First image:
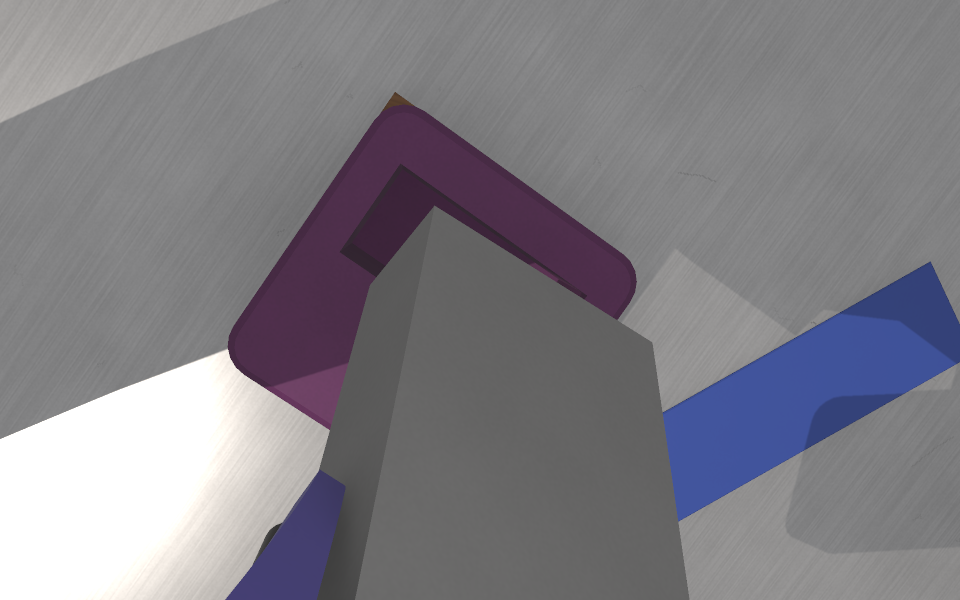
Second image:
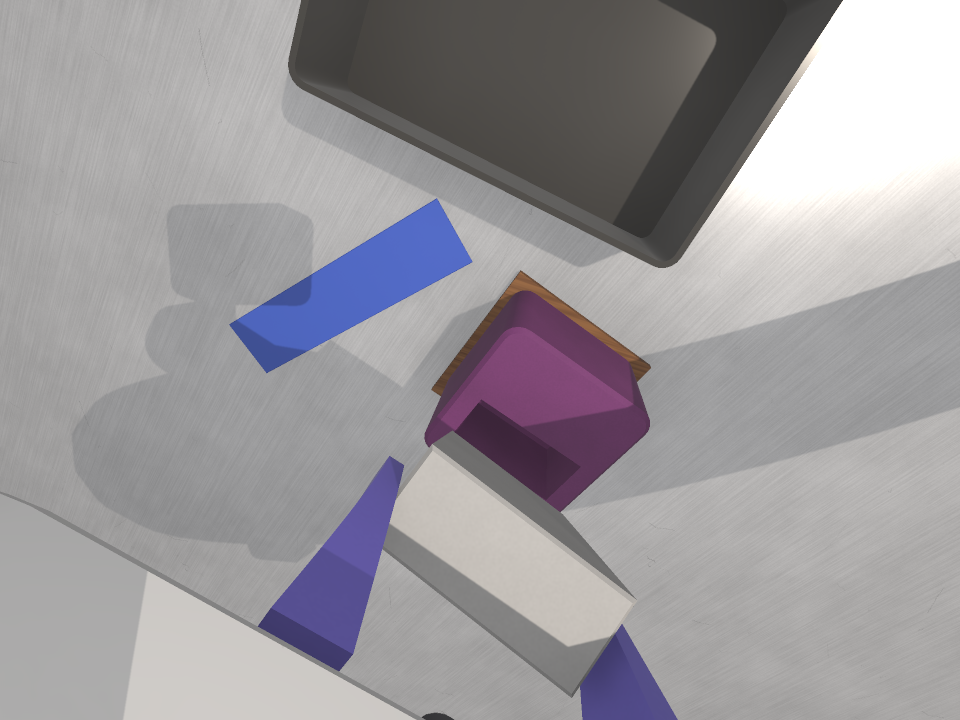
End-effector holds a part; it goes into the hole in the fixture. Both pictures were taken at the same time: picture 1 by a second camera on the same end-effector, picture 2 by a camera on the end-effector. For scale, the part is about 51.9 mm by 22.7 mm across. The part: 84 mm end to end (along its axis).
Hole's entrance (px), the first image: (465, 274)
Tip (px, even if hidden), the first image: (513, 311)
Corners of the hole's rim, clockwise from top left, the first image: (400, 163), (587, 295), (527, 380), (339, 252)
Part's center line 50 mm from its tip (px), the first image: (501, 522)
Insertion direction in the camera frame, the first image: [-0.08, -0.12, 0.99]
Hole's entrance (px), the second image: (515, 451)
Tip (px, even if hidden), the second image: (489, 496)
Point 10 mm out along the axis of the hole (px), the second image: (513, 465)
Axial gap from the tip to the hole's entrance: 35.1 mm
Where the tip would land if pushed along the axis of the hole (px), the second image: (498, 442)
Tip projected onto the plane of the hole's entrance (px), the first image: (495, 291)
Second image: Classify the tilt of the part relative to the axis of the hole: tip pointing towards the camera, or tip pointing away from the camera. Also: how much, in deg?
Away, 32°
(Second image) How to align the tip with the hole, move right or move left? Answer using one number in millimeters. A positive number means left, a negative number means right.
-7.7
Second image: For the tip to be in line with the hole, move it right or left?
Right
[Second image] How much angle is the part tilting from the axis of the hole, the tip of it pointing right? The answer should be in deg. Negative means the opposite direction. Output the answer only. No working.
-4
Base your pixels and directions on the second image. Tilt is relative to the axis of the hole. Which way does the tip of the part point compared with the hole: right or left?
Left
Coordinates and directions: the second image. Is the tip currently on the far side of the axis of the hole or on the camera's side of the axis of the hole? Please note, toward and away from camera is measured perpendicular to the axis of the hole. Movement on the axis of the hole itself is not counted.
Camera's side
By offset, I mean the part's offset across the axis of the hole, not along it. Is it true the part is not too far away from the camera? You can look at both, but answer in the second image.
Yes
